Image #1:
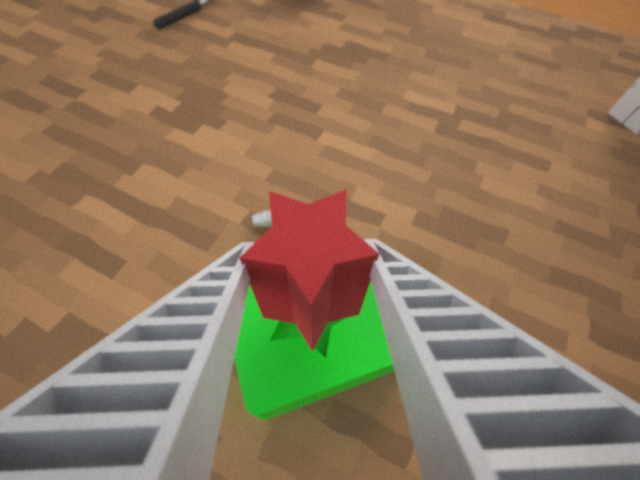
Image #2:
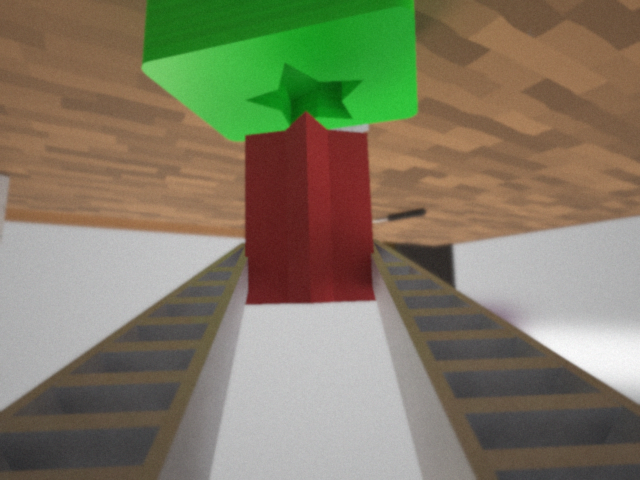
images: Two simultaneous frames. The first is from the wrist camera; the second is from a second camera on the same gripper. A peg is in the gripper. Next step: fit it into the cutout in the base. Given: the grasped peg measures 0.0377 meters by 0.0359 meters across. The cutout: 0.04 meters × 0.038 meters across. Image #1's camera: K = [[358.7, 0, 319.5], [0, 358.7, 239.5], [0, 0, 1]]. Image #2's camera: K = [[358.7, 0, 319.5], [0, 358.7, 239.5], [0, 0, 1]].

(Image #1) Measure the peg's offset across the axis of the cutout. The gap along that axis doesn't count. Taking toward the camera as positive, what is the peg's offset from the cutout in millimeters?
1 mm
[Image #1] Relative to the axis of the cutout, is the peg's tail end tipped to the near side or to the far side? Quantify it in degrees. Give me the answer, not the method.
0°
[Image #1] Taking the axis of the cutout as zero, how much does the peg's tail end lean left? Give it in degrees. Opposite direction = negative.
1
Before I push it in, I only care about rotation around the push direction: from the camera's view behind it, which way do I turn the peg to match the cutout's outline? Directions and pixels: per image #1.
Counterclockwise
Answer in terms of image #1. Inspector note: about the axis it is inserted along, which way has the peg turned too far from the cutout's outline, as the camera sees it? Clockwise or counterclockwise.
clockwise
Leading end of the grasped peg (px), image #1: [311, 301]
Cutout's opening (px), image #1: [309, 311]
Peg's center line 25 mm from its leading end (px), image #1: [310, 275]
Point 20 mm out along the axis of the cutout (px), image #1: [310, 294]
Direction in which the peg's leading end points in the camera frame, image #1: [-0.01, 0.50, 0.87]
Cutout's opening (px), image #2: [307, 100]
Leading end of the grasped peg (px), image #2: [306, 142]
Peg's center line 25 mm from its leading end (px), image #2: [308, 217]
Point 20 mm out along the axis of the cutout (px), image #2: [307, 157]
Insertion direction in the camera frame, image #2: [-0.01, -0.99, 0.15]
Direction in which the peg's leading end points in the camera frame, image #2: [-0.03, -0.99, 0.16]
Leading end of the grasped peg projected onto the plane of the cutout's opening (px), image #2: [306, 99]
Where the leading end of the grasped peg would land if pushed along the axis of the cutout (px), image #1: [310, 314]
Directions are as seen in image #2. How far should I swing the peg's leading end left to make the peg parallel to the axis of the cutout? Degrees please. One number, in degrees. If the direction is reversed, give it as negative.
-1
